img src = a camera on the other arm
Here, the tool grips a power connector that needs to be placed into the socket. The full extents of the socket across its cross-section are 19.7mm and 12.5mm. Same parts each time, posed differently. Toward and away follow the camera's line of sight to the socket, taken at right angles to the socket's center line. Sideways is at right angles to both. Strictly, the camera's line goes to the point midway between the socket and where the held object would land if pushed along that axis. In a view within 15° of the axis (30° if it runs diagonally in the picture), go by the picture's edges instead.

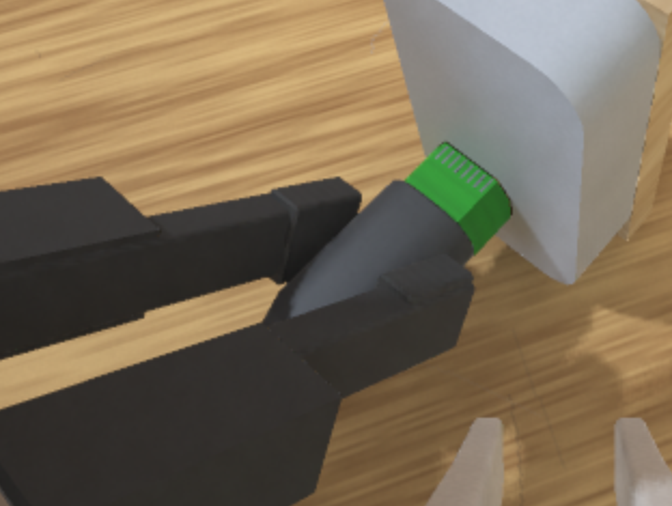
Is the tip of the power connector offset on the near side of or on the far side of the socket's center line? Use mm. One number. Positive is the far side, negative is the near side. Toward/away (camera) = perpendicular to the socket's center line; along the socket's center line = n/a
0.0
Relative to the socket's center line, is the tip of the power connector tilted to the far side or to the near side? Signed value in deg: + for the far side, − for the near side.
0
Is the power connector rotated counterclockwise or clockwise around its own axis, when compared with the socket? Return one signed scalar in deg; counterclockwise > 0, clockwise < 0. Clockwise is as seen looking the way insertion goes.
0
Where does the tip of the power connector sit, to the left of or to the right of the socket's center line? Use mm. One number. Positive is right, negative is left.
0.0
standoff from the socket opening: 0.2 mm

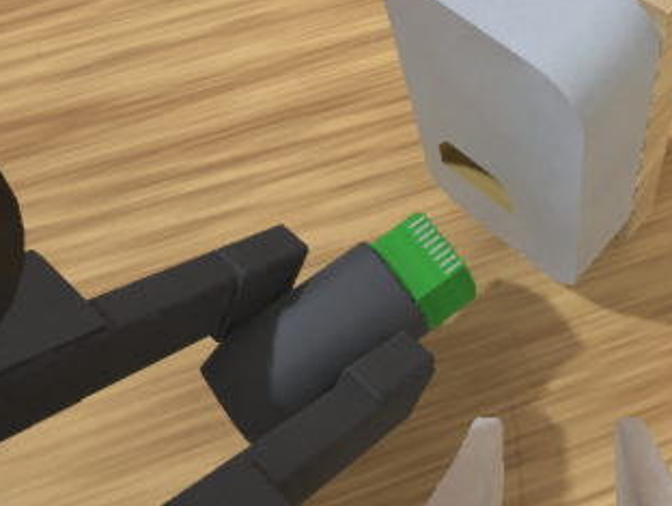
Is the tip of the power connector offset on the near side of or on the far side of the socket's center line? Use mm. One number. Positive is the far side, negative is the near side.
0.6
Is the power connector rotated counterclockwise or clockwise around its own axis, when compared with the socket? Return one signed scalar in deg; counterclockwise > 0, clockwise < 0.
-3
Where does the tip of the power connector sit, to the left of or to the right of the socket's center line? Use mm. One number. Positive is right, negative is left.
6.1
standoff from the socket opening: 14.8 mm

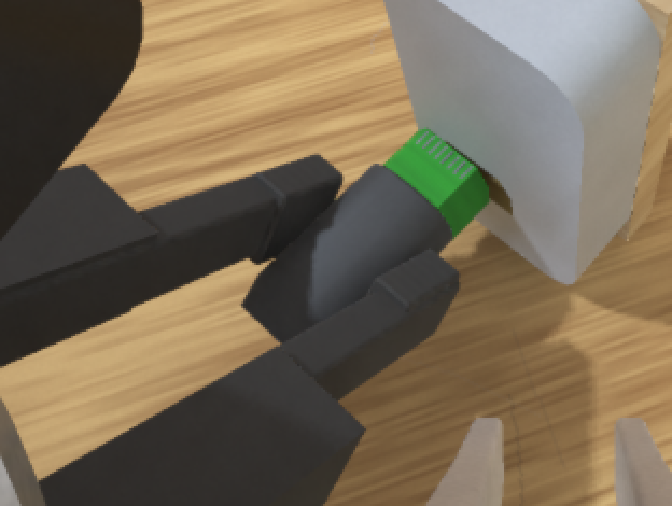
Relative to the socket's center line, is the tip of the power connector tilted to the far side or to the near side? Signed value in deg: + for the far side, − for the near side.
-1
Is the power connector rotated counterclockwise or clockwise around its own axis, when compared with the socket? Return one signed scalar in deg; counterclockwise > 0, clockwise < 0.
-4
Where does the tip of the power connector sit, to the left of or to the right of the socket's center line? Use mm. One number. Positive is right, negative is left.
-5.1
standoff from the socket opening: 0.3 mm

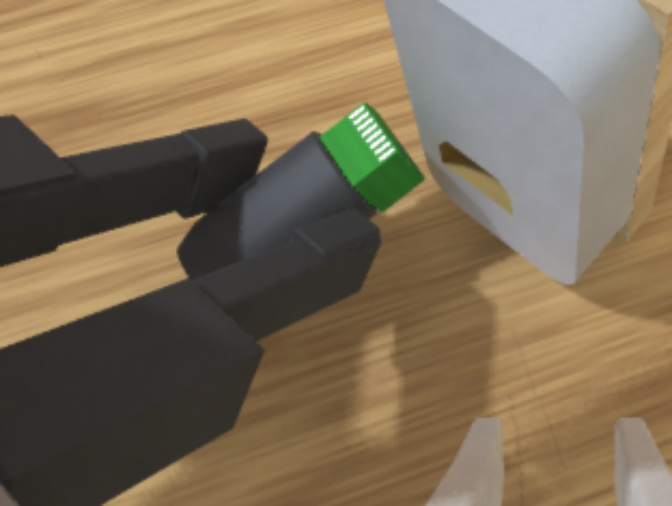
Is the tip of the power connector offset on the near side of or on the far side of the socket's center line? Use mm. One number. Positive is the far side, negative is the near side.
8.3
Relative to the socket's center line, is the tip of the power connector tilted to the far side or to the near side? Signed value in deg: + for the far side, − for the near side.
-20
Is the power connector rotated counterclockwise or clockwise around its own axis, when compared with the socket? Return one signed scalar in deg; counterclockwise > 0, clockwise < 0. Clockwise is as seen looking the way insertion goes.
0
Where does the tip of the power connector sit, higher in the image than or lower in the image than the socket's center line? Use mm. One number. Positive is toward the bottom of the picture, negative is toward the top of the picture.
-17.5
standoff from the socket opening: 4.1 mm

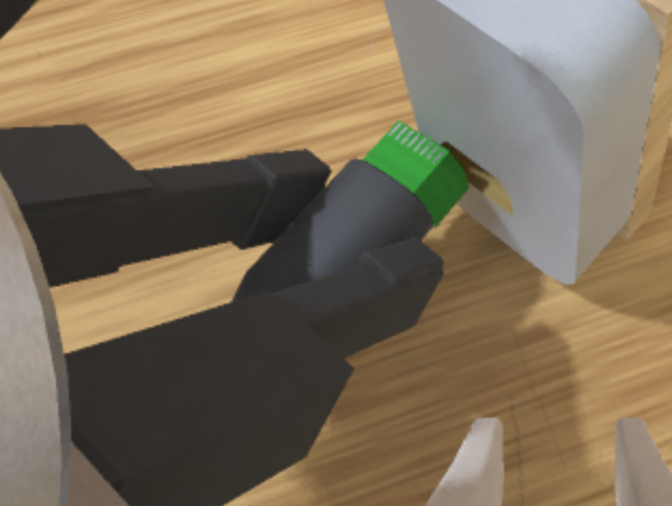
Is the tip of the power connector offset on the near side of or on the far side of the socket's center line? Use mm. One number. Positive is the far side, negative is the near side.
7.1
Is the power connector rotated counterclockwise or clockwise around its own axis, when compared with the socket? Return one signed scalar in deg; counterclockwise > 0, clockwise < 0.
4
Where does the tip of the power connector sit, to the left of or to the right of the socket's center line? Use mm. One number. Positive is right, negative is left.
-10.1
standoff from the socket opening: 0.9 mm

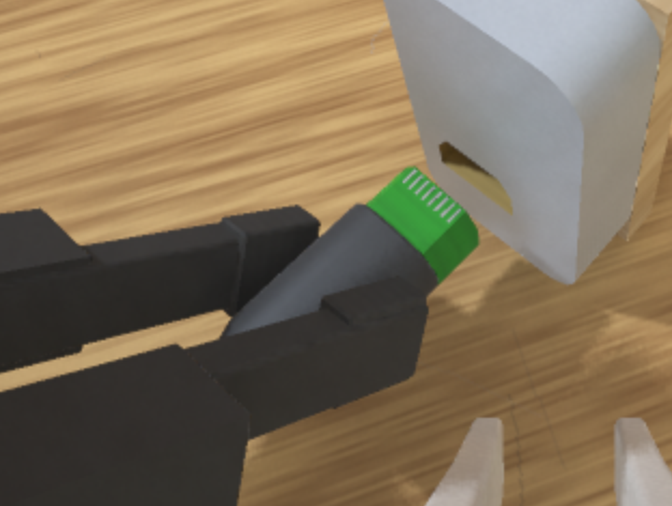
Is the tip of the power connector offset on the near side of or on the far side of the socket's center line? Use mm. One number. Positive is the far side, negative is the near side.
-4.8
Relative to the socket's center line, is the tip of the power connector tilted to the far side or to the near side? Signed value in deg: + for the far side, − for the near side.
-2
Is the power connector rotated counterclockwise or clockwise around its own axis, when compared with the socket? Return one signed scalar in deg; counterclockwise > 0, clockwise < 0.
-4
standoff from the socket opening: 9.7 mm

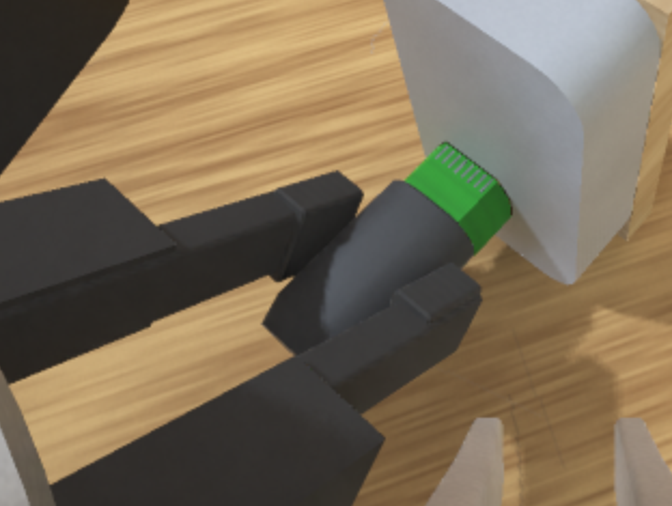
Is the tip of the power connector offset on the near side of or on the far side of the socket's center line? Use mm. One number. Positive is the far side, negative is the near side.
0.0
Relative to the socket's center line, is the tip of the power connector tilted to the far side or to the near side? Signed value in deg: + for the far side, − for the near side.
0
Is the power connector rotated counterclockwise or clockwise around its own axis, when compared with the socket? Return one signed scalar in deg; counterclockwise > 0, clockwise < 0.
0
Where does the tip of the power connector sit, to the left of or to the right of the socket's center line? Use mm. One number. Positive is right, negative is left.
0.0
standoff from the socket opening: 0.2 mm

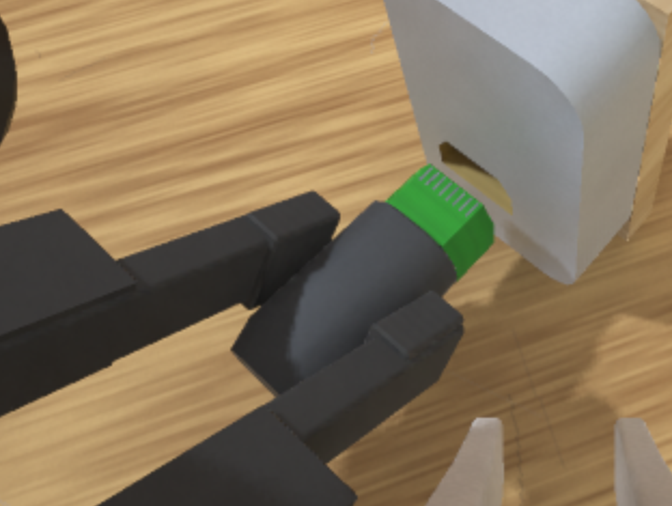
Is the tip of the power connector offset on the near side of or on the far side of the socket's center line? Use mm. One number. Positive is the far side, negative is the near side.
-3.8
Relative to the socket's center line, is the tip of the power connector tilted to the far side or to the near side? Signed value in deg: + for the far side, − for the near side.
4
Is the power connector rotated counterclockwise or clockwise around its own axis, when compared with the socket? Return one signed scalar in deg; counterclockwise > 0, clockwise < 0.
-2
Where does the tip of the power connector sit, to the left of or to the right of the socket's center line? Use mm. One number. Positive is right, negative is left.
0.9
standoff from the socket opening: 7.0 mm
